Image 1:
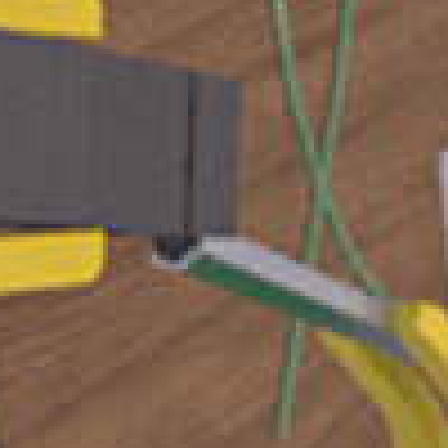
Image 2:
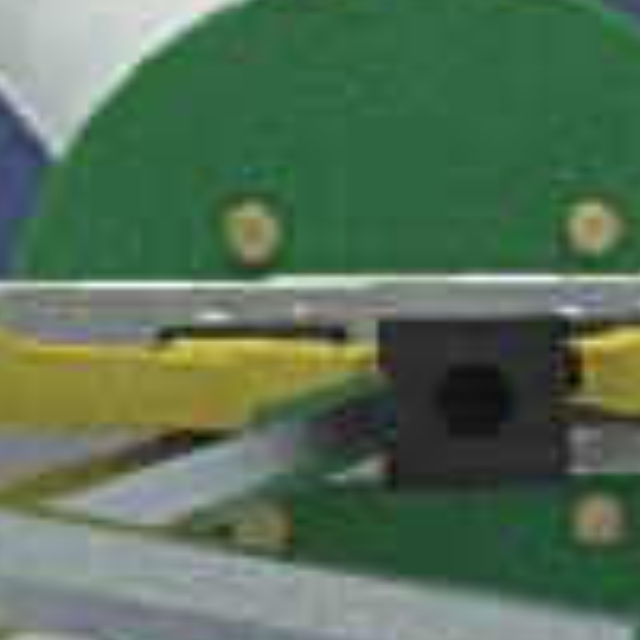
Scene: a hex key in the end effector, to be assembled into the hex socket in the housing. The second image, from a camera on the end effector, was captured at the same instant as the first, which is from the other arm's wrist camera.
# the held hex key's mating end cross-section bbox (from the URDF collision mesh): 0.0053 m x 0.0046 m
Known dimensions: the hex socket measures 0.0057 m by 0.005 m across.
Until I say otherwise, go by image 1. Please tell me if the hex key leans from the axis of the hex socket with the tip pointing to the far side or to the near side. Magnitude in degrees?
near side, 3°

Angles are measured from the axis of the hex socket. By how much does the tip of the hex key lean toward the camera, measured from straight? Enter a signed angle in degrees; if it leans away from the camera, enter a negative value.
3°

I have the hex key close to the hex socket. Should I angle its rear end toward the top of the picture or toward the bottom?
Top

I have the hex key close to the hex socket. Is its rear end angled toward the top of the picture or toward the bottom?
Bottom

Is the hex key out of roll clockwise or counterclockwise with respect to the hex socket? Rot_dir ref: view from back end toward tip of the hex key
clockwise
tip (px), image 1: [174, 239]
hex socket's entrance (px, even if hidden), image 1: [178, 160]
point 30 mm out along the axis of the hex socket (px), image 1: [348, 184]
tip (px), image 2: [378, 411]
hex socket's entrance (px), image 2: [475, 402]
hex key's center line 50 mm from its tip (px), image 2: [167, 490]
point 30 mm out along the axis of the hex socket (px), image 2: [466, 405]
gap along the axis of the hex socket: 0.5 mm
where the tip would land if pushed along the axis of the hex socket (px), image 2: [378, 411]
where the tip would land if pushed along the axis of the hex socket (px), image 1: [170, 239]
